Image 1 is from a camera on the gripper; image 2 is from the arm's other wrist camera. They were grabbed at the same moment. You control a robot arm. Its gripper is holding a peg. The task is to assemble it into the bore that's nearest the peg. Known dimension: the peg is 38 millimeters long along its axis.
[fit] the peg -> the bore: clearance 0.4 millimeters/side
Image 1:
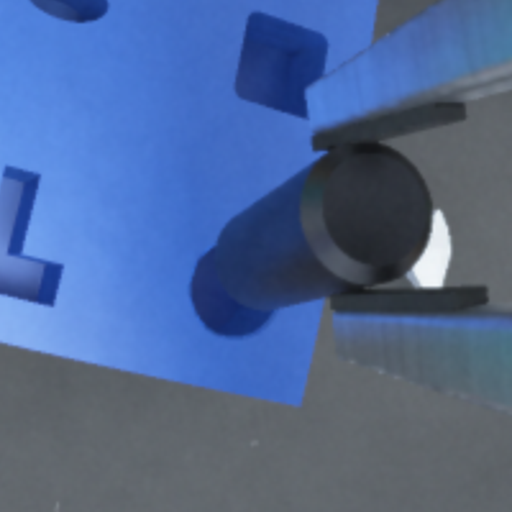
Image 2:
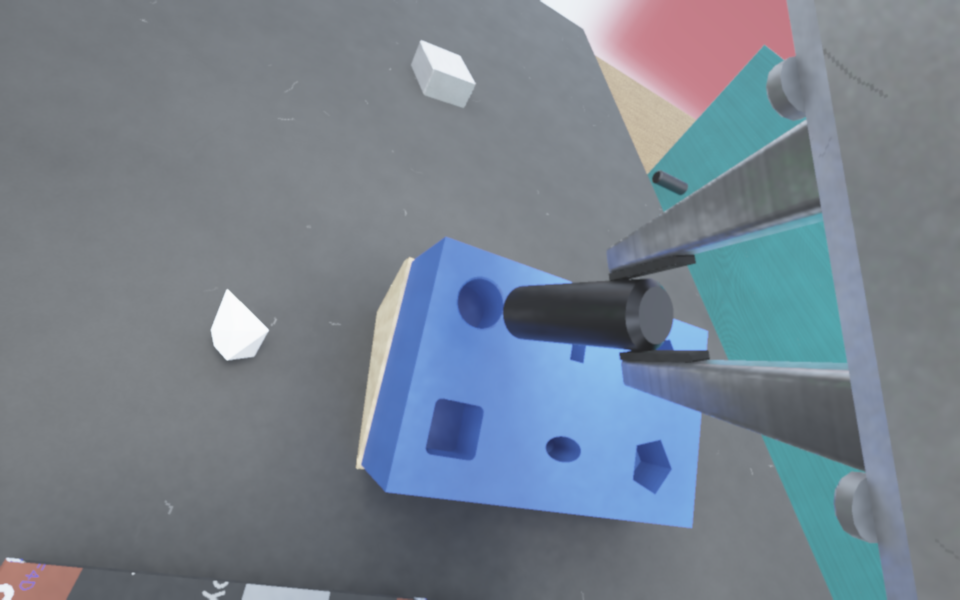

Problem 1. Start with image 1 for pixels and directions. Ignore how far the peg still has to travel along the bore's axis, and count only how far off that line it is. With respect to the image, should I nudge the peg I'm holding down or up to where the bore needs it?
down

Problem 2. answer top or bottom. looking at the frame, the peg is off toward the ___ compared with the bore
top

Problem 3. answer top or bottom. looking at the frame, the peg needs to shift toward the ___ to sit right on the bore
bottom

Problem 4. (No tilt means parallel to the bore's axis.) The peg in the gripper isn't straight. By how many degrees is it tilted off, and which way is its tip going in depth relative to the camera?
9.2°, tip away from the camera

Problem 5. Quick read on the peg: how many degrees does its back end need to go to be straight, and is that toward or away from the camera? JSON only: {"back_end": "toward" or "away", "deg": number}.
{"back_end": "away", "deg": 9.2}

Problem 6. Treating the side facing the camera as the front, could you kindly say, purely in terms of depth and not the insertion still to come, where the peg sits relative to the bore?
In front of it

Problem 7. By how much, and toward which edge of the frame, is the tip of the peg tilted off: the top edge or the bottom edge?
6.2° toward the bottom edge

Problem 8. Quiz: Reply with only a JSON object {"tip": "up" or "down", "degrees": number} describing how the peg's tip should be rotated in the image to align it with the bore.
{"tip": "up", "degrees": 6.2}

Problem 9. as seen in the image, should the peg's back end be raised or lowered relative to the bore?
it should be lowered.
